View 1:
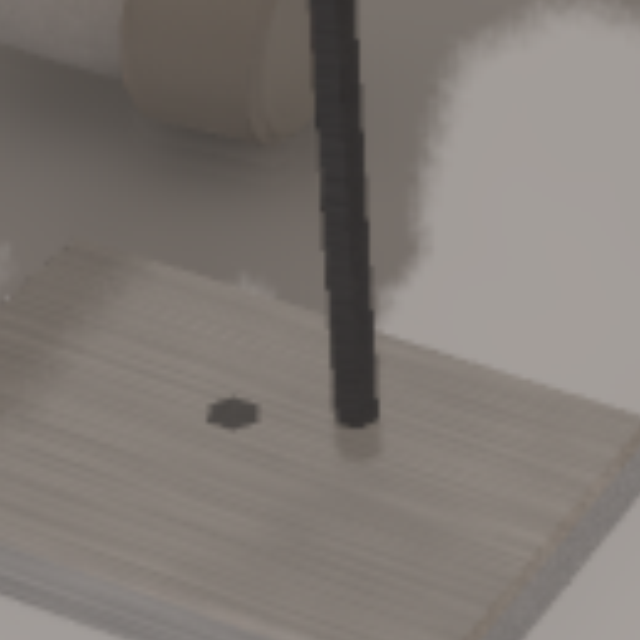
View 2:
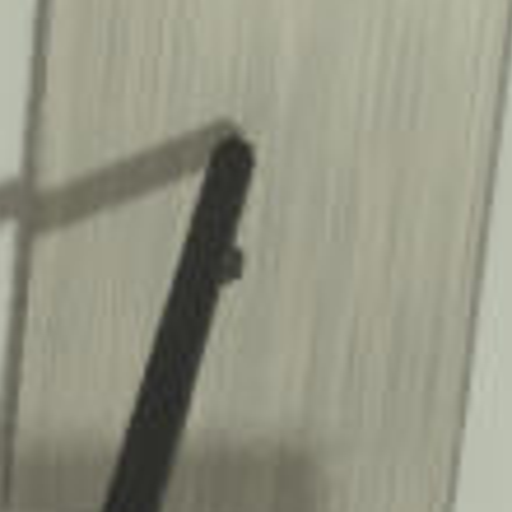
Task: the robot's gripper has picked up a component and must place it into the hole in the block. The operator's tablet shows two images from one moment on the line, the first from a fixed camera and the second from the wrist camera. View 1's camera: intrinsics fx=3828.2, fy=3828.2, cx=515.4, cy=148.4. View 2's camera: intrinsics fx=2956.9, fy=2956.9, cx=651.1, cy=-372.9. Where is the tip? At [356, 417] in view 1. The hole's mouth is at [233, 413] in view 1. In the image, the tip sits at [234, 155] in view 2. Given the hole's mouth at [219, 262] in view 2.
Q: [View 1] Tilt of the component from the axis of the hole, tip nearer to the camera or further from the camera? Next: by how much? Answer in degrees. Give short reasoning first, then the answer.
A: If it were straight, the component would be seen about 54° from end-on
It's seen about 56° from end-on
Its back end leans 56 - 54 = 2° further from the camera, so its tip points nearer to the camera
Final answer: Nearer, 2 degrees
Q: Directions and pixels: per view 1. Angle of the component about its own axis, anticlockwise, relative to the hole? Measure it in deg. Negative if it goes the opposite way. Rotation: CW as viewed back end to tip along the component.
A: 7
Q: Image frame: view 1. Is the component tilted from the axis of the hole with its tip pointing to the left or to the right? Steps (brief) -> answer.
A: Tip at [356, 417]
30 mm back along its center line: [334, 37]
If it were straight, that would be at [357, 43]
The difference has a component of 23.3 px to the left
At about 15.35 px/mm, that's 23.3 / 15.35 = 1.5 mm
Its back end leans asin(1.5 / 30) = 3° that way, so its tip points to the right
Final answer: Right
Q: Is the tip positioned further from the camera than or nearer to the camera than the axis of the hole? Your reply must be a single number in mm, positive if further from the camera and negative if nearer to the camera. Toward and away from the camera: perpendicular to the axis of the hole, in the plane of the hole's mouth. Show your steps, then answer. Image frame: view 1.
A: View 1: tip at [356, 417], hole at [233, 413]
View 2: tip at [234, 155], hole at [219, 262]
Let g be the gap along the axis, d the offset away from view 1's camera, and s the offset to the right in view 1
s ≈ 8.6 mm
In view 1 it looks -0.5 mm out along the axis: 0.81 g + 0.59 d - 0.01 s = -0.5
In view 2 it looks -1.1 mm across the axis (right is positive): -0.77 d - 0.64 s = -1.1
Solving: g = 3.7 mm, d = -5.7 mm
Final answer: -5.7
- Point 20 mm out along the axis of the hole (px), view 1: [229, 175]
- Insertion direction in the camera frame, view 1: [-0.03, 0.85, 0.53]
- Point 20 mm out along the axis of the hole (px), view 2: [181, 391]
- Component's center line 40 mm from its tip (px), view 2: [145, 462]
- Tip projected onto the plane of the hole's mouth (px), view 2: [241, 135]
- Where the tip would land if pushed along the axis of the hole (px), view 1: [356, 460]
